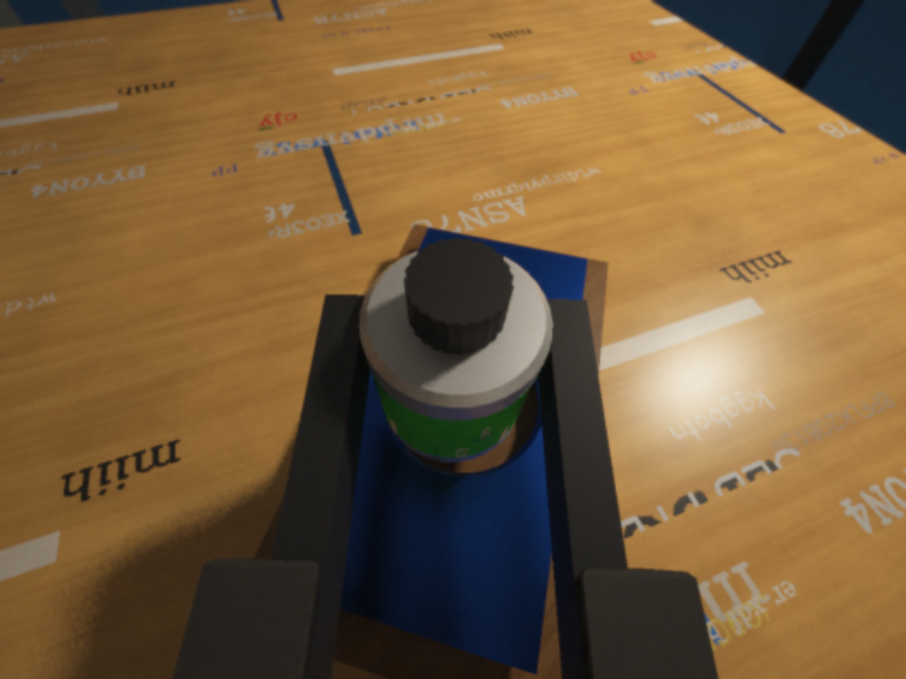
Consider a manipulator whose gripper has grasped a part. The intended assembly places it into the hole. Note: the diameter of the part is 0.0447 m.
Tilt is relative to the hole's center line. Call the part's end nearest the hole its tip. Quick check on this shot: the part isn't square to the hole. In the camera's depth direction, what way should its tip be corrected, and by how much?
Toward the camera, 3°
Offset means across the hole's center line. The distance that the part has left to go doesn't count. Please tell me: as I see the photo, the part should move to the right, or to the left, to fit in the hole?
To the right
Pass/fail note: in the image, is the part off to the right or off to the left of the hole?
Off to the left
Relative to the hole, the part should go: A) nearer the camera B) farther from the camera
B
